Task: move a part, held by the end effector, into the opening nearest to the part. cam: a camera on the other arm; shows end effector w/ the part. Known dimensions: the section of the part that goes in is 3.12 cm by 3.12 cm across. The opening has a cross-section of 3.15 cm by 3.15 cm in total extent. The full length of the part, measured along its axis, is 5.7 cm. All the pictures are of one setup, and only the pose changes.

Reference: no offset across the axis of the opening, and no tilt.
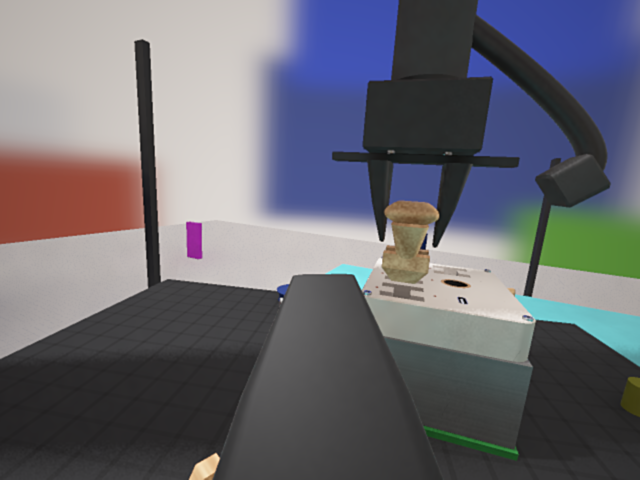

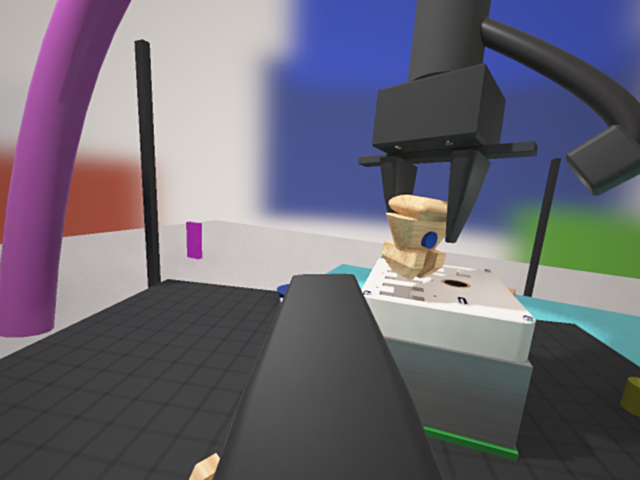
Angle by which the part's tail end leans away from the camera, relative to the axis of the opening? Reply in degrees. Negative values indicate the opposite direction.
0.0
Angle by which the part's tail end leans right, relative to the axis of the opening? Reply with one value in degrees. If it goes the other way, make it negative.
6.0
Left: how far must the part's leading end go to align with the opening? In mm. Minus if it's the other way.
3
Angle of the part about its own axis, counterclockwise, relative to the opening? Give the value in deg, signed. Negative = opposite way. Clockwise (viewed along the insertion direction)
-41.2
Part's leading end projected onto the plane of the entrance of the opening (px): (406, 291)

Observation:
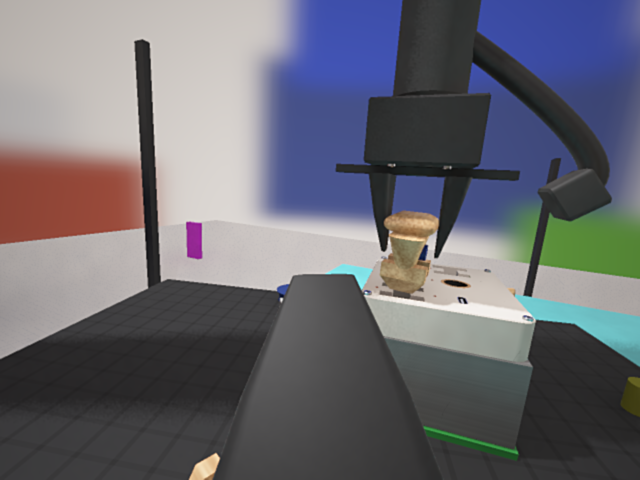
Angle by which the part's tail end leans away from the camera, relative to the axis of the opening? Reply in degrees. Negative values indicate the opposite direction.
-1.3
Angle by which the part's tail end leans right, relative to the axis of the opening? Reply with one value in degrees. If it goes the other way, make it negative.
1.8
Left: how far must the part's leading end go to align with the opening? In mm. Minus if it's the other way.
0
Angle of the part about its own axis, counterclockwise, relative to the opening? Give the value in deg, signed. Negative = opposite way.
-7.6
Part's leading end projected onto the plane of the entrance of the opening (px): (402, 289)

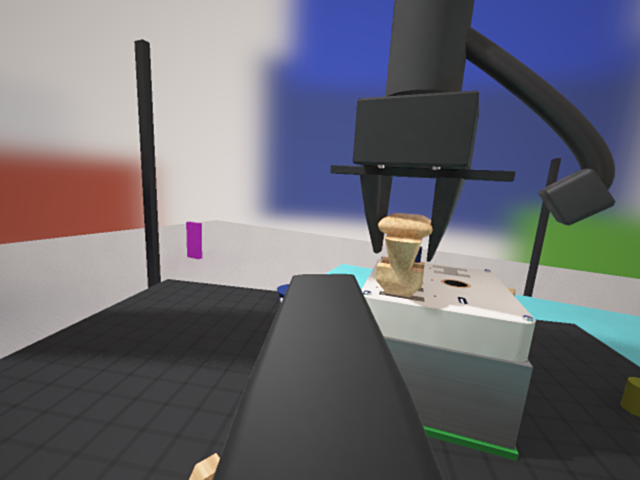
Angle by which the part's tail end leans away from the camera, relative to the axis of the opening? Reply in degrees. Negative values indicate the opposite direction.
0.0
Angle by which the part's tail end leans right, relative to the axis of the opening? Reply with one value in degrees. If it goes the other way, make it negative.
0.0
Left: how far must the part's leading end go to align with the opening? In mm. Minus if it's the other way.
-2
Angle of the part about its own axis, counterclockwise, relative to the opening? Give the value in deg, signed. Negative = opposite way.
-2.5
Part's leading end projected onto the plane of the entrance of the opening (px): (398, 292)

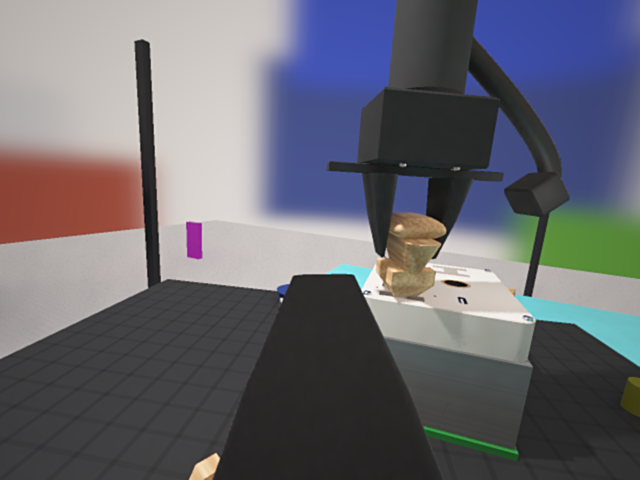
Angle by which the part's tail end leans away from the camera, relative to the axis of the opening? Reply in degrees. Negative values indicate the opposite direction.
-3.1
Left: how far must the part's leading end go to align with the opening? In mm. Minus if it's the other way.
0
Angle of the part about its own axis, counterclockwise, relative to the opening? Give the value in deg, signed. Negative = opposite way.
26.6
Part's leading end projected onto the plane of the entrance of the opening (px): (401, 293)

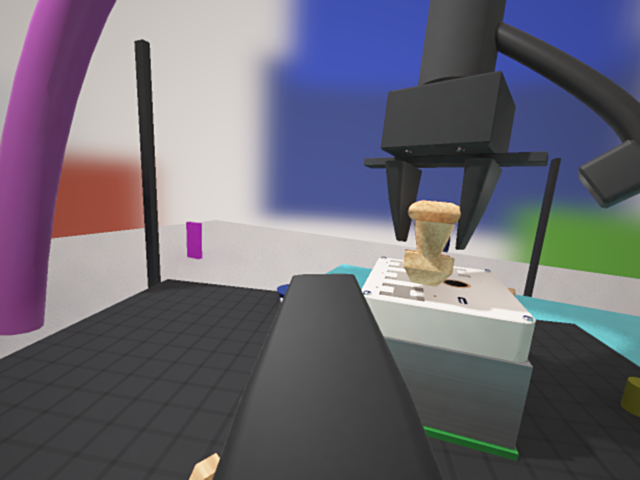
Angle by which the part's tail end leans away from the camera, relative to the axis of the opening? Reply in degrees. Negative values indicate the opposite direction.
7.8
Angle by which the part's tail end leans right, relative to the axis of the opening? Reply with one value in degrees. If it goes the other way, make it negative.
1.2
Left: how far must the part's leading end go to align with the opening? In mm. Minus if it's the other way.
14
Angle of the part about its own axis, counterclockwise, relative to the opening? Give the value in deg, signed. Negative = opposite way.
1.4
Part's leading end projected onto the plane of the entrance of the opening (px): (421, 296)

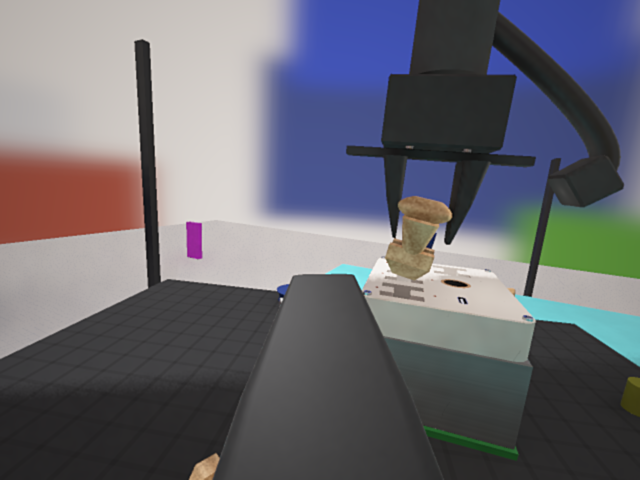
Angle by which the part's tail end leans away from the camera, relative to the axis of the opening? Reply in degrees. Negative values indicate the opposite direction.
-0.1
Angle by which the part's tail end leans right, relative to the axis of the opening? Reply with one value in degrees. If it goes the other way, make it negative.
10.0
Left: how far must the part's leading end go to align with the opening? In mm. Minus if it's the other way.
0
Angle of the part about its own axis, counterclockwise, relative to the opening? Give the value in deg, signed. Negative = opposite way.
-3.2
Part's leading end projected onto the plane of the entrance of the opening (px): (402, 290)

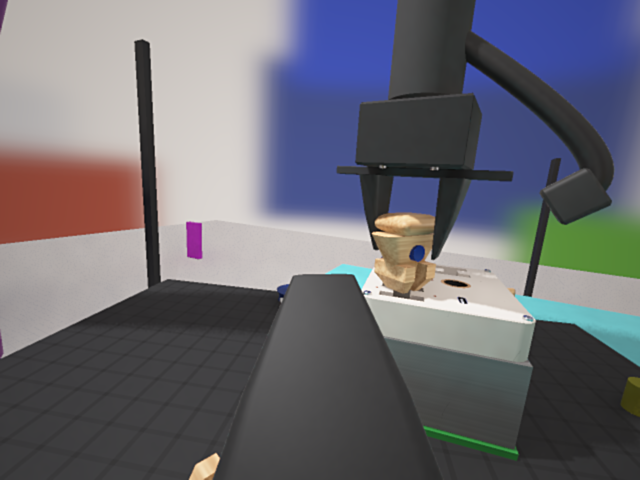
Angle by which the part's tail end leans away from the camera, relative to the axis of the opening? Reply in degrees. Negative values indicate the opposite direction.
0.7
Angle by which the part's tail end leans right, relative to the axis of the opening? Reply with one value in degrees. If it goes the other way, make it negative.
-1.8
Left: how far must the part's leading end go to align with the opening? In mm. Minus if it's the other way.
0
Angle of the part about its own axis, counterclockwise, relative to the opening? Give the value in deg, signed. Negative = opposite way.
-40.7
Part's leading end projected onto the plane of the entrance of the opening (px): (402, 289)
